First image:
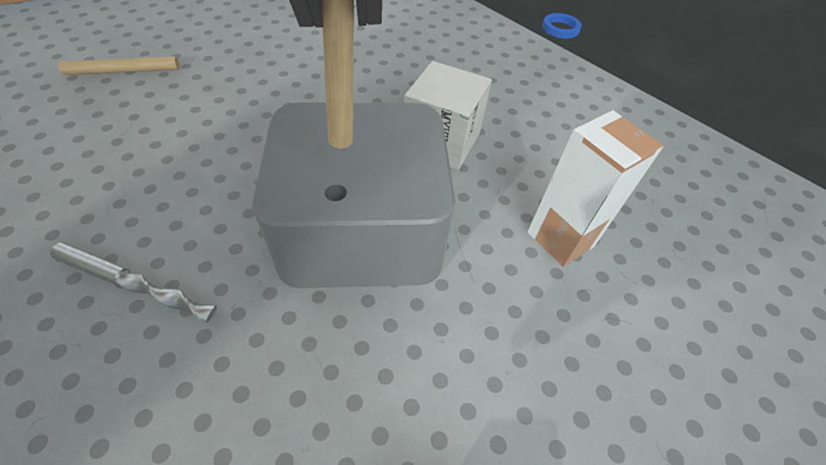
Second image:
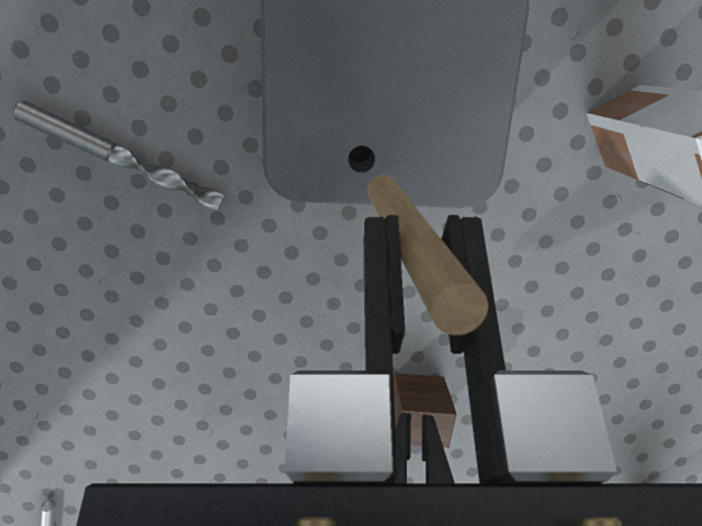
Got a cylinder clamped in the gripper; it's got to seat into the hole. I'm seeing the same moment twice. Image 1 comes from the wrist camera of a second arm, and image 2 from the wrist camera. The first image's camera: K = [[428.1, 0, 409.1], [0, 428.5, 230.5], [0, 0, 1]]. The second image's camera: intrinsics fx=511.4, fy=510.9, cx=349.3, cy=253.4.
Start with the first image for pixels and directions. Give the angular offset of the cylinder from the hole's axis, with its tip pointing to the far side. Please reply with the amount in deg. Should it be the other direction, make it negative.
0.0

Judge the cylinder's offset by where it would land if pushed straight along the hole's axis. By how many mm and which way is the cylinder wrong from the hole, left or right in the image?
3.9 mm right

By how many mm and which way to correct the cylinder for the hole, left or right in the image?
3.9 mm left

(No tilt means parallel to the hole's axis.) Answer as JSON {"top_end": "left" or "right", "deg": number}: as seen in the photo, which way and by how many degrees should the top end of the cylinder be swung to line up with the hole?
{"top_end": "left", "deg": 3.9}

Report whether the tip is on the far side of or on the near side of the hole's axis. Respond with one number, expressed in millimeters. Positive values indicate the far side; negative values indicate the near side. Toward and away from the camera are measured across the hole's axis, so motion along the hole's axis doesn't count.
-3.0

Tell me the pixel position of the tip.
x=340, y=140

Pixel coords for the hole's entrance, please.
x=335, y=192

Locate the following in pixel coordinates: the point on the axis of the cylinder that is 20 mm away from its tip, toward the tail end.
x=339, y=86

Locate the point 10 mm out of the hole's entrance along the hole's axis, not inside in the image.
x=333, y=174

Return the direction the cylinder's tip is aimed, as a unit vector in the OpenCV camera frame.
[-0.11, 0.60, 0.79]

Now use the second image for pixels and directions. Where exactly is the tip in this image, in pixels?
x=382, y=189

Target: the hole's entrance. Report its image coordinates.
x=361, y=159

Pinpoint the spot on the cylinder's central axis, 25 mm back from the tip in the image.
x=400, y=217

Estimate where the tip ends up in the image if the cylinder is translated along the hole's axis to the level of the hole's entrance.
x=374, y=167

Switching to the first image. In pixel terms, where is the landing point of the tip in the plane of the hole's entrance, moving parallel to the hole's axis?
x=346, y=197

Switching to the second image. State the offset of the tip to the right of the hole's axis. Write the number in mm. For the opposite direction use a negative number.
4.1
